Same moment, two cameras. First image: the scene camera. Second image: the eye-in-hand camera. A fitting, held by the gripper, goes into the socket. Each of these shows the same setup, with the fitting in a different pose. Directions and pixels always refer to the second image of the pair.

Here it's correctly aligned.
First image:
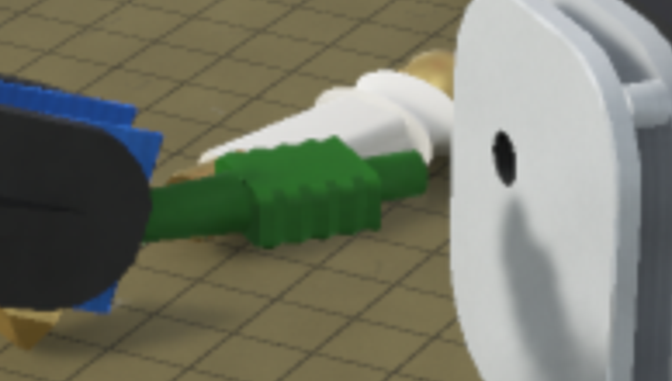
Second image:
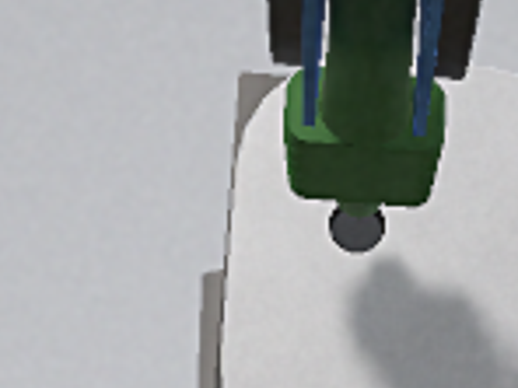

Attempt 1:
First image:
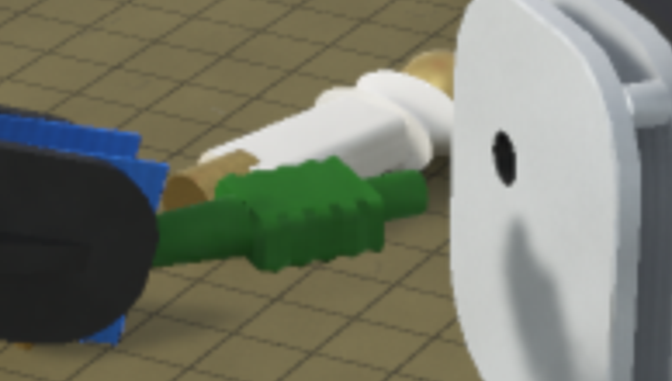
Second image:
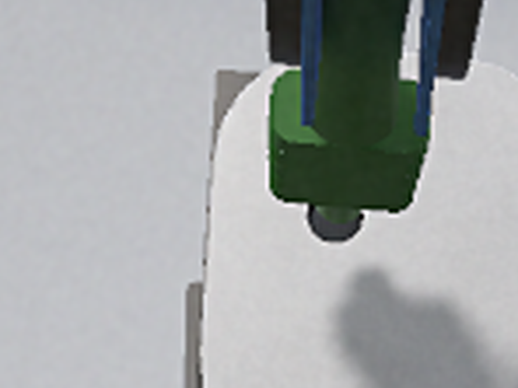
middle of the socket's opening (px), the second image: [335, 215]
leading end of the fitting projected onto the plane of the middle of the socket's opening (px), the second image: [338, 234]

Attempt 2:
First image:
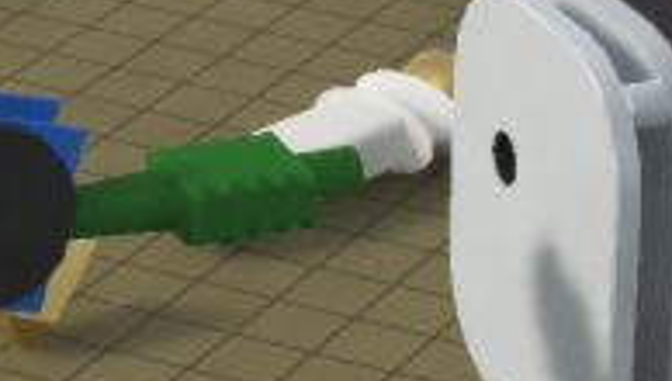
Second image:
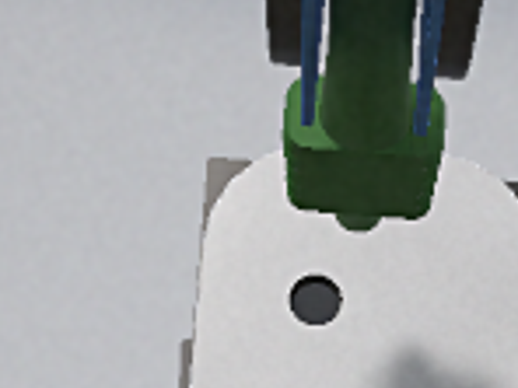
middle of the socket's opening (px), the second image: [315, 299]
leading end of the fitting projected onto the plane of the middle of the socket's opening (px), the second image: [353, 271]

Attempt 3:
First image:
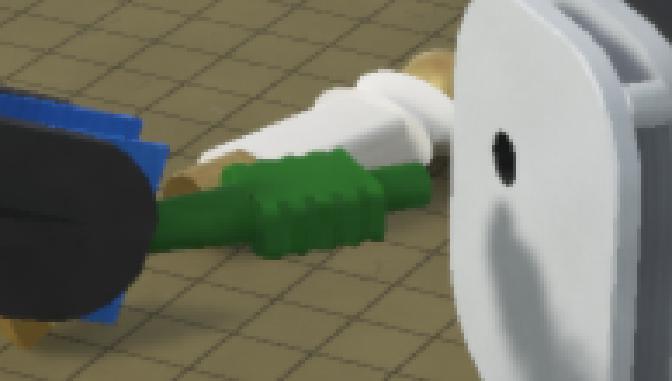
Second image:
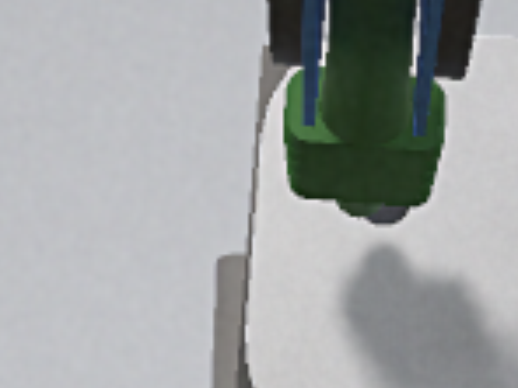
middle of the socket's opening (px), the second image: [383, 197]
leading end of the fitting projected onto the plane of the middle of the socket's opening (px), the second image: [357, 220]

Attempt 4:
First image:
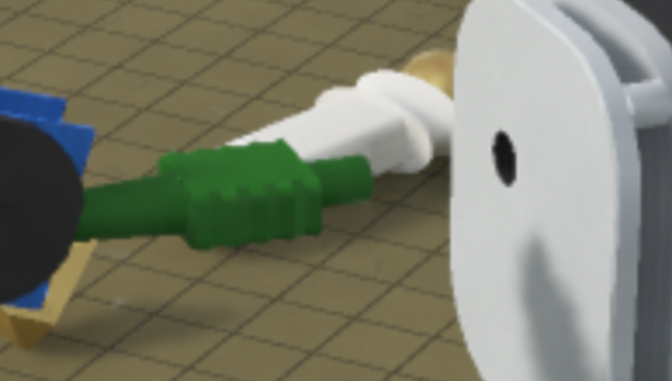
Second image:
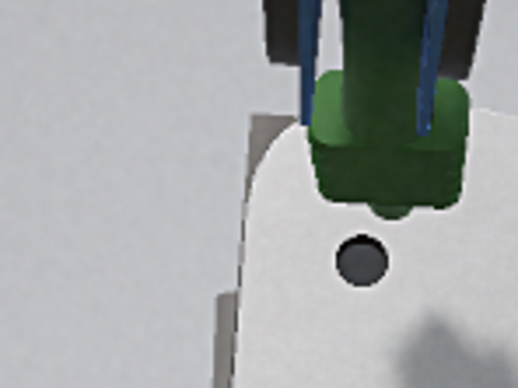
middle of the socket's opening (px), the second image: [362, 260]
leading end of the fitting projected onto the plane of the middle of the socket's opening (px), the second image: [385, 248]
